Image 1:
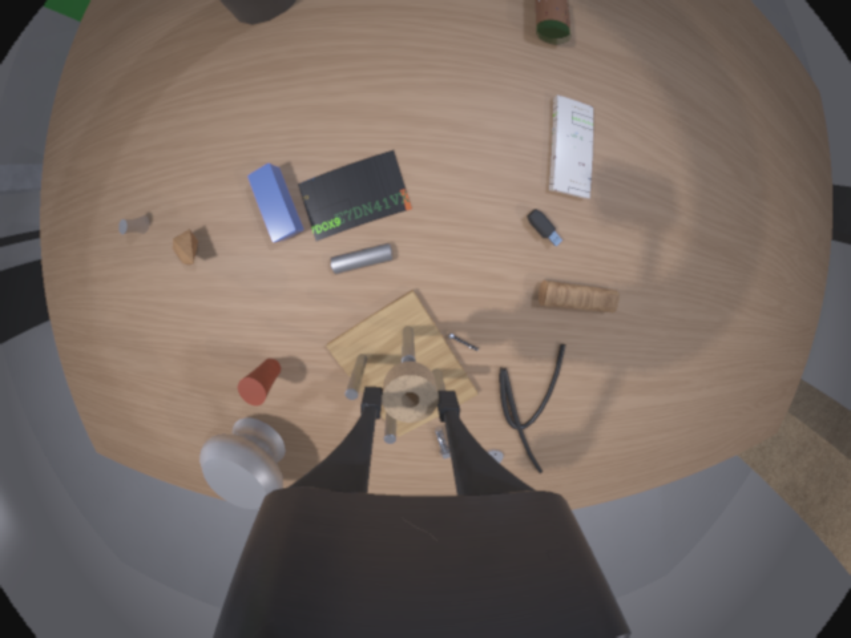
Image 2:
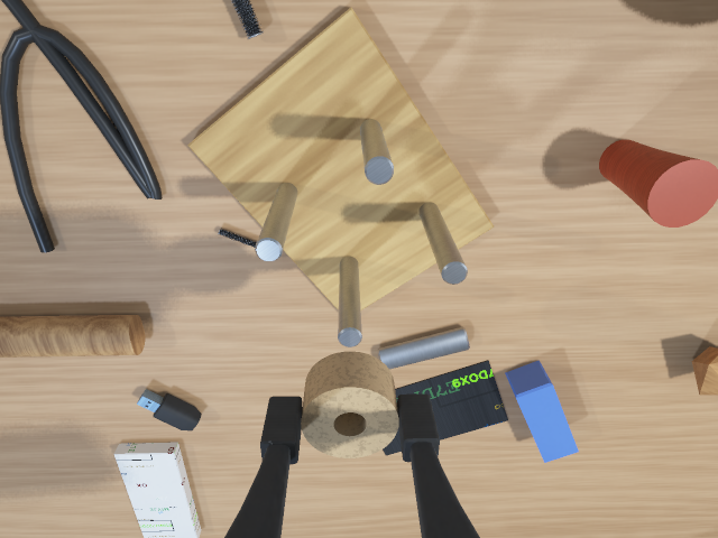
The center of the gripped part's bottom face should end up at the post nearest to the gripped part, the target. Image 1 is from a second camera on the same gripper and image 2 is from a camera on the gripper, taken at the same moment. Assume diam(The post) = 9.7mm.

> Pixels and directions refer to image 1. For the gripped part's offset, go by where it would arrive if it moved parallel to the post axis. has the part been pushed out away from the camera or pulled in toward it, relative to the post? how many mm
pushed out away from the camera, 1 mm
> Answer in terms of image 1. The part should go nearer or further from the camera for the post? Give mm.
Nearer, 1 mm.
